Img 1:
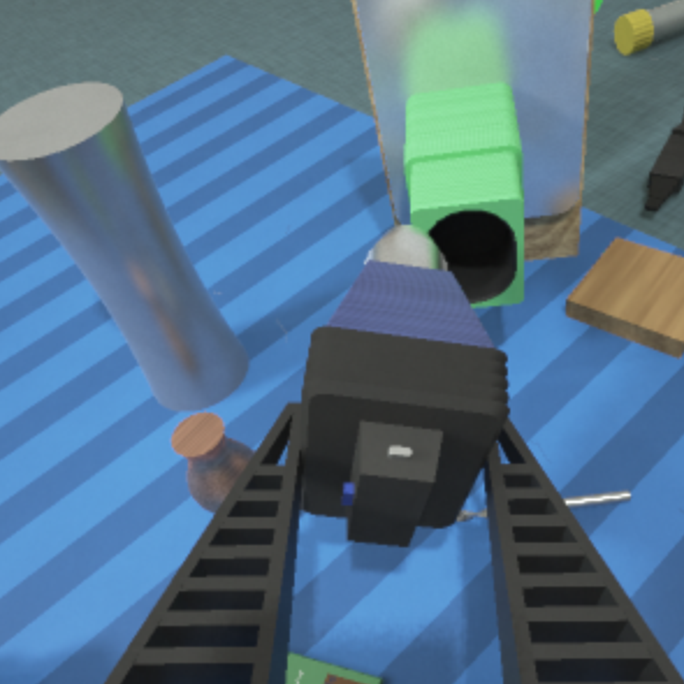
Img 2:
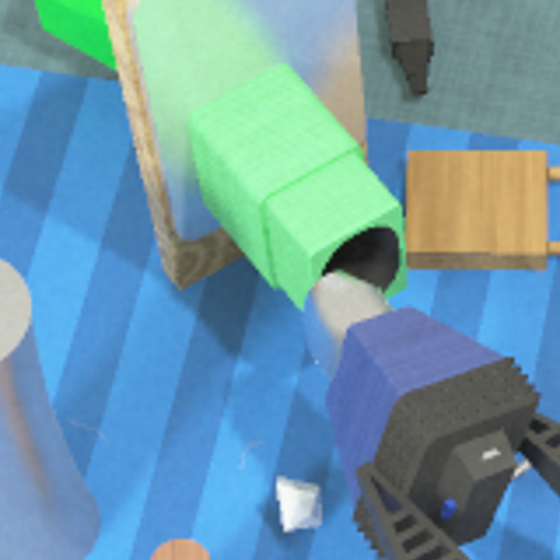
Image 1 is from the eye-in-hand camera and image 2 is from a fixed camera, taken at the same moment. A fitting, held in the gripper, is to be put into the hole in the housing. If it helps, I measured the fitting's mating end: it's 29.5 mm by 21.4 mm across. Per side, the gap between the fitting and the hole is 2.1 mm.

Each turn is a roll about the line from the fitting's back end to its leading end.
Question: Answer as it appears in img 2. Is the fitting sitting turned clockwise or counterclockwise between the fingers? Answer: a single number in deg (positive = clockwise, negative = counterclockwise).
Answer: 8
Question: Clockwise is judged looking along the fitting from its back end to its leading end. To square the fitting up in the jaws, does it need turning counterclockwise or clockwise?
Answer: counterclockwise
